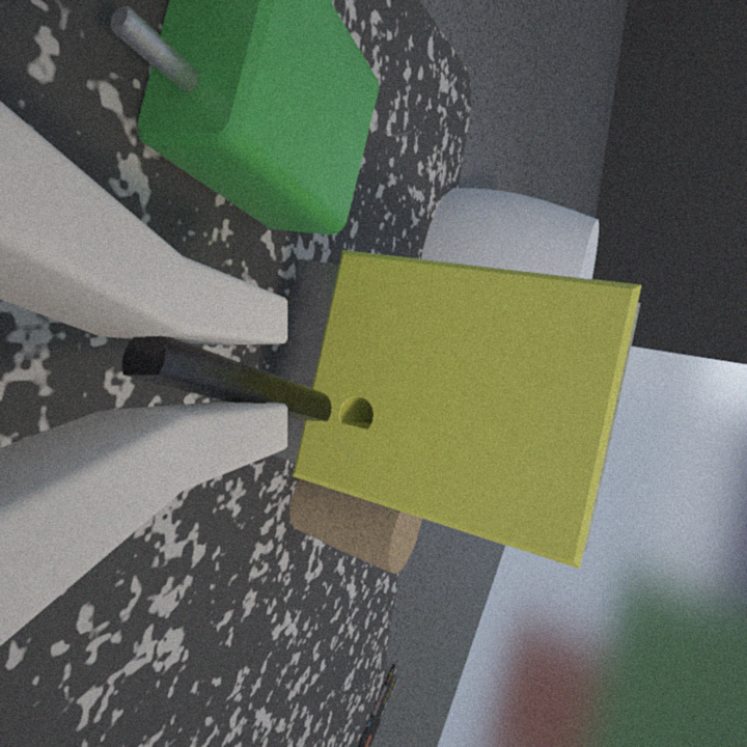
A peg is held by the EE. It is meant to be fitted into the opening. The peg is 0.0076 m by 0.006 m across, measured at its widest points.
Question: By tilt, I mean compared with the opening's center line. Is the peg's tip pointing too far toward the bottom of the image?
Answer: Yes
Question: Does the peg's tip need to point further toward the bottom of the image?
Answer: No
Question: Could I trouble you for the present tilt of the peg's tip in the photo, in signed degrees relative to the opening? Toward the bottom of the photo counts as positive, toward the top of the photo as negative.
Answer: +7°
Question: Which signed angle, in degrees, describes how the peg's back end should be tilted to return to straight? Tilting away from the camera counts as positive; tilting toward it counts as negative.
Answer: -3°
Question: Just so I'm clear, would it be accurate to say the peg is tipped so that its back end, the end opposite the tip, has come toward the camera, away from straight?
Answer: No
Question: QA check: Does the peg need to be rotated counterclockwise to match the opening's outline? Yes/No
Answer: No
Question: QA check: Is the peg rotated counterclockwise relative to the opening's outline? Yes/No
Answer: Yes
